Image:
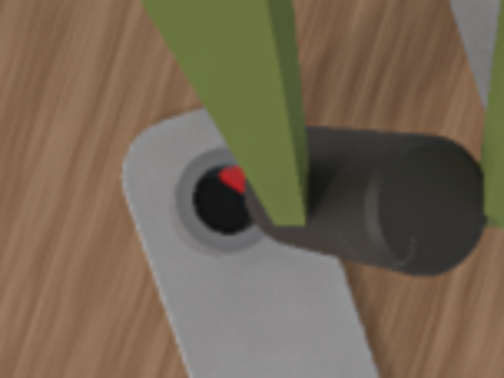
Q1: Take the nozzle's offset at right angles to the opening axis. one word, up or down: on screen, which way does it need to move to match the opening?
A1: down

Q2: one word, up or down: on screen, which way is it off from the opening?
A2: up

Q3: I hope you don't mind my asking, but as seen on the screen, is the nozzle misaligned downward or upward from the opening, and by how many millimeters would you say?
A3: Upward, 3.4 mm

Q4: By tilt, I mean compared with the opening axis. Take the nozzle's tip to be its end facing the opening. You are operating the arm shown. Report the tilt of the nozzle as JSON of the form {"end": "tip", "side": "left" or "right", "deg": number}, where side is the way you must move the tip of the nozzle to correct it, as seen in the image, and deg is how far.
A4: {"end": "tip", "side": "right", "deg": 17.7}

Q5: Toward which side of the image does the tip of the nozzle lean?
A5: Left

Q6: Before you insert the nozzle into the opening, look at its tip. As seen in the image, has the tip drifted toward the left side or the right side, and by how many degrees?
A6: The left side, 17.7 degrees

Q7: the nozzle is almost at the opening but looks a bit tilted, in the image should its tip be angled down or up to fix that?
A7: its tip should be angled down.

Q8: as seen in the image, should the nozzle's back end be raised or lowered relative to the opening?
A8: it should be raised.
